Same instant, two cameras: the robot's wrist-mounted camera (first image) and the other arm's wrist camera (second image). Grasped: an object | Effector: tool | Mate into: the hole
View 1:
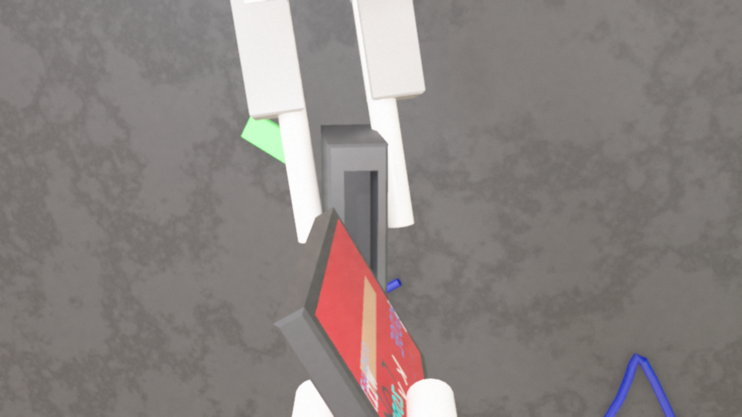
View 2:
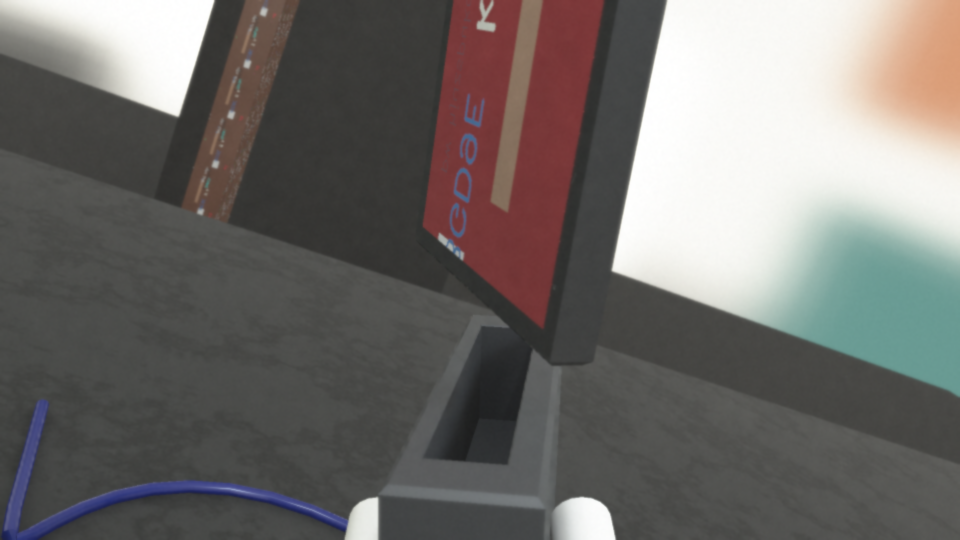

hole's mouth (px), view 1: (361, 261)
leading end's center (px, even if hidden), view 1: (370, 287)
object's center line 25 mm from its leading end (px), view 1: (370, 313)
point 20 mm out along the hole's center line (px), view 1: (367, 281)
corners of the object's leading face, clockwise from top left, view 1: (319, 217), (332, 209), (420, 354), (407, 361)
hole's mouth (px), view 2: (491, 378)
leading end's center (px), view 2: (487, 294)
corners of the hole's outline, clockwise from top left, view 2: (481, 324), (536, 328), (507, 464), (422, 457)
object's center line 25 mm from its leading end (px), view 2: (508, 165)
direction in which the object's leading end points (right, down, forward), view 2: [-0.15, 0.95, 0.28]
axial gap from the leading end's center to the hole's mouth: 15.0 mm
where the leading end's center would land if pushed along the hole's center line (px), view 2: (485, 369)
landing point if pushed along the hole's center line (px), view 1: (366, 272)
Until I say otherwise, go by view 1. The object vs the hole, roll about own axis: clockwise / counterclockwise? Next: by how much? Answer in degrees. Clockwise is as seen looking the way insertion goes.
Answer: 30° counterclockwise
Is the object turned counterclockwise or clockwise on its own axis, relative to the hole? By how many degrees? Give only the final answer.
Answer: 30° counterclockwise
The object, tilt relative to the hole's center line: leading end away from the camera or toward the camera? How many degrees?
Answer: 5° away
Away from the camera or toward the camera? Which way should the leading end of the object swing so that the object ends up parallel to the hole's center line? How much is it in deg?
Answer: 5° toward
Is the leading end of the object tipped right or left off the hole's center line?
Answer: right
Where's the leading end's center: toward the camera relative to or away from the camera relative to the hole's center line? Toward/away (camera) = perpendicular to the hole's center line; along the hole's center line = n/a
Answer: away
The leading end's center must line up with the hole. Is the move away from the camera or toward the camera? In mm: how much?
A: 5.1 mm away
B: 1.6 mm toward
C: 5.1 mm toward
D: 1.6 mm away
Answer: C
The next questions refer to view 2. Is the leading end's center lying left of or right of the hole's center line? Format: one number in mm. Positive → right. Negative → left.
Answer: -1.2
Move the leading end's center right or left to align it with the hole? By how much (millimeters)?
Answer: 1.2 mm right
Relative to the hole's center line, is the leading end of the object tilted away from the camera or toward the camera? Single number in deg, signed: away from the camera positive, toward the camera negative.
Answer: 4
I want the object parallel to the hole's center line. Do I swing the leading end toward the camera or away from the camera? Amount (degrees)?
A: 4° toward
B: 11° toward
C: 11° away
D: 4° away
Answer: A
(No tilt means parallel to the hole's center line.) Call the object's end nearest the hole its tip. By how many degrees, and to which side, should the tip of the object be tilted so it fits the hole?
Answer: 7° to the right
